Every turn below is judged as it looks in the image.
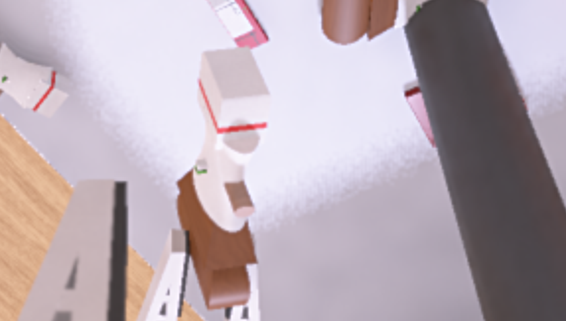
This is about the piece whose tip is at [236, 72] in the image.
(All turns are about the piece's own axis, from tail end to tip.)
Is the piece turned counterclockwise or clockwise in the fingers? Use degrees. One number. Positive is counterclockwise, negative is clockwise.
13
